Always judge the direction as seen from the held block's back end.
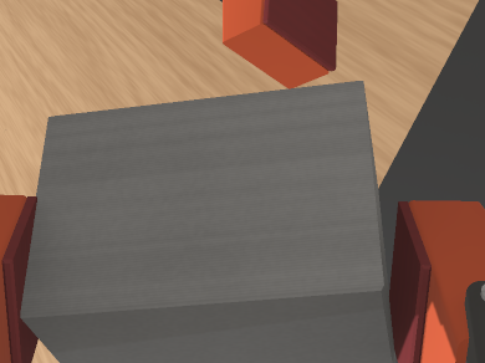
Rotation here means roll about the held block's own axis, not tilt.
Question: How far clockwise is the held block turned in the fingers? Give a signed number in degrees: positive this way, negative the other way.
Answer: -12.2

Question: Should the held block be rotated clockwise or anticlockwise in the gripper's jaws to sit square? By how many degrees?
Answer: clockwise, 12.2 degrees
